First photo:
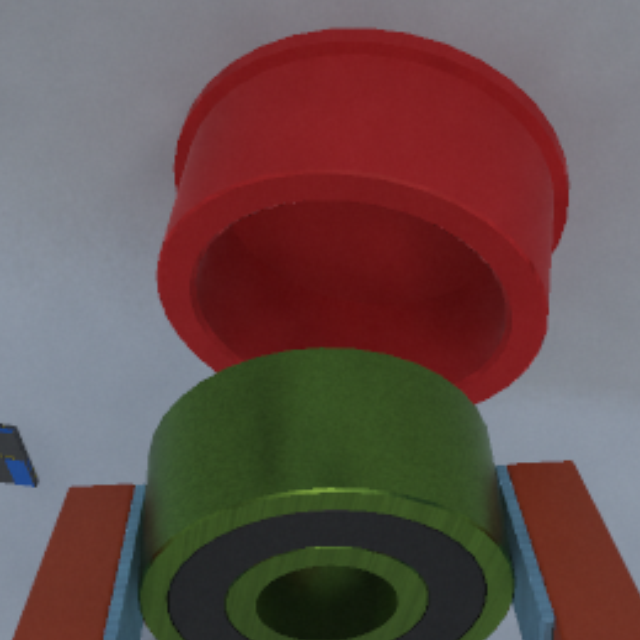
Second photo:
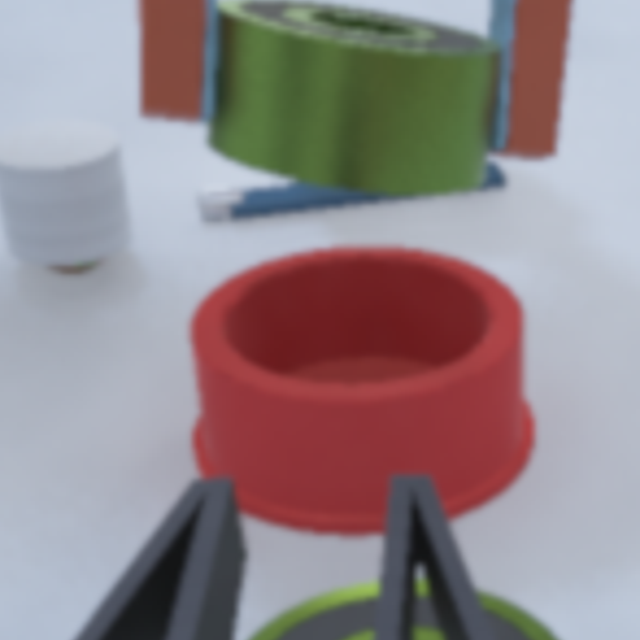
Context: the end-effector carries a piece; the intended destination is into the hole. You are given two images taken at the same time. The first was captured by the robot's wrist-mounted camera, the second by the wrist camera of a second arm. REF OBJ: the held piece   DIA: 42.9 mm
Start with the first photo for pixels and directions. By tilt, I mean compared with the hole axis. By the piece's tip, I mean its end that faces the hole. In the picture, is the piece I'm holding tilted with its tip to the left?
Yes
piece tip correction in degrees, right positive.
10
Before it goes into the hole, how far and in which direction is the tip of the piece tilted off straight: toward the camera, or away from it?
10° away from the camera
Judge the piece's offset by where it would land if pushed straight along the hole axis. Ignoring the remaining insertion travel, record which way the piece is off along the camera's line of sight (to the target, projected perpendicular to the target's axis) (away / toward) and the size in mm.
Toward, 1.8 mm
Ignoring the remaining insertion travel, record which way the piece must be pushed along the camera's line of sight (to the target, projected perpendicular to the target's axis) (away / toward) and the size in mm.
Away, 1.8 mm
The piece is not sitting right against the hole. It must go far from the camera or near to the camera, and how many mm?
Far from the camera, by 1.8 mm.
